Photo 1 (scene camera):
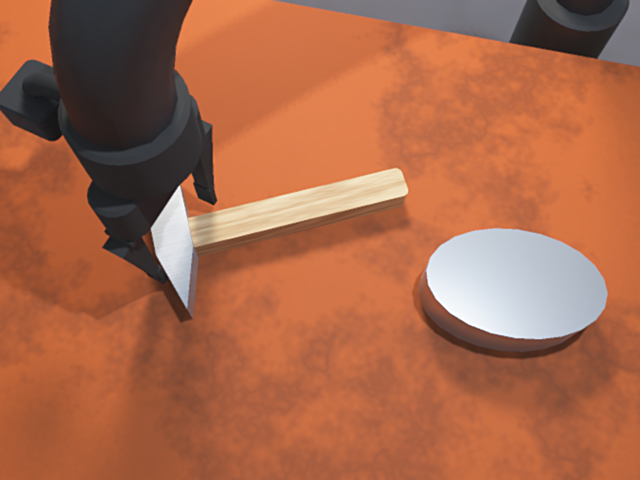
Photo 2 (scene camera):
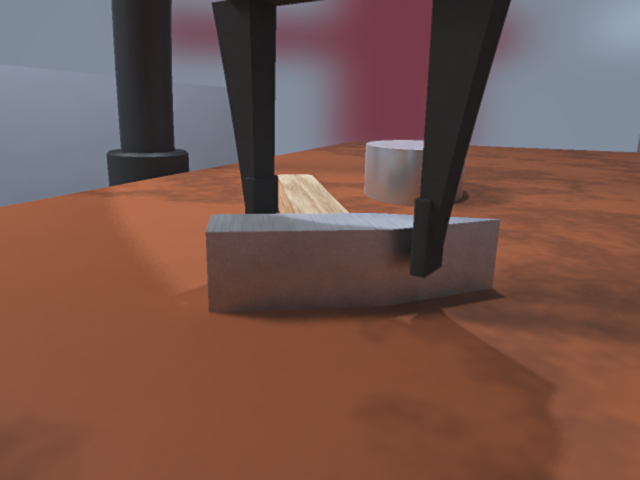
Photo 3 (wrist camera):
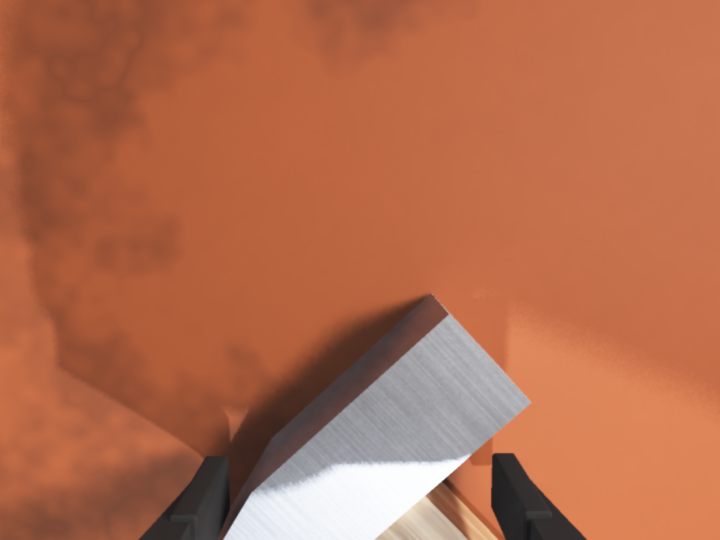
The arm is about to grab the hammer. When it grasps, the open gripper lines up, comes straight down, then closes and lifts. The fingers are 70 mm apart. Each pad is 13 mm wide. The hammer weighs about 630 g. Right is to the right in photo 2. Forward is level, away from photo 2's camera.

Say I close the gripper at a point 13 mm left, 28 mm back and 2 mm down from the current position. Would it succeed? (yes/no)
no
